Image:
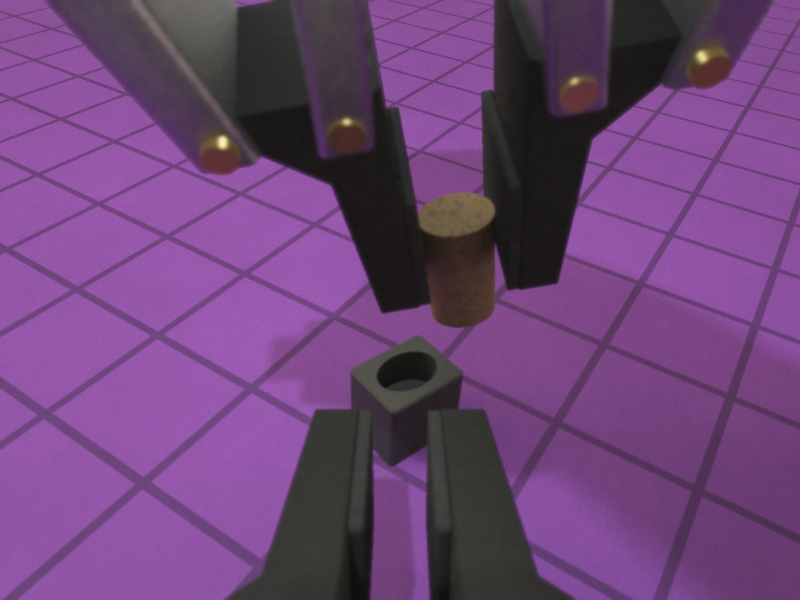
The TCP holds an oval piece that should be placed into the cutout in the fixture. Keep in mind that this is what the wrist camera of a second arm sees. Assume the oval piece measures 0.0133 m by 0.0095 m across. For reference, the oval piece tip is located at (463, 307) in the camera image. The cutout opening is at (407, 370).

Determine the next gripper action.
Swing the oval piece's rear end 7° to the right and 19° further from the camera, pivoting on its tip. Roll it 32° anticlockwise, as seen from its rear end. Shift the oval piece 0.0101 m to the left and 0.0107 m nearer to the camera. Then slide it straight in.
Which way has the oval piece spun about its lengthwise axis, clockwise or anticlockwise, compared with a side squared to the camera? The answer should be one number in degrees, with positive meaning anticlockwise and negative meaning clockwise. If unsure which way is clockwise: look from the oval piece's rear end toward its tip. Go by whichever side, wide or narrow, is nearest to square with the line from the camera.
+6
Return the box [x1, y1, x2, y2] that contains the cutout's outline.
[376, 351, 436, 391]
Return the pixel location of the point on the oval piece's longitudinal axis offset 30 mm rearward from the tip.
(455, 214)
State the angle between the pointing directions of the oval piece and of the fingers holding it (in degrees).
0°
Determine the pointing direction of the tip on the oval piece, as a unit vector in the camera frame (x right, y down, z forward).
[0.12, 0.54, 0.83]
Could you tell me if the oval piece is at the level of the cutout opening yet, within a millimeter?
No
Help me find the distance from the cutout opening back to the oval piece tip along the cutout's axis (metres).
0.0094 m
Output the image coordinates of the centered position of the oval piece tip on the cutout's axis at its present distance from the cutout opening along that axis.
(409, 337)
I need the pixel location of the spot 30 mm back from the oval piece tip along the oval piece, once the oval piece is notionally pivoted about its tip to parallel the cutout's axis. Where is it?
(480, 179)
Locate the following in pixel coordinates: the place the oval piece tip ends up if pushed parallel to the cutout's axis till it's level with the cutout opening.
(458, 340)
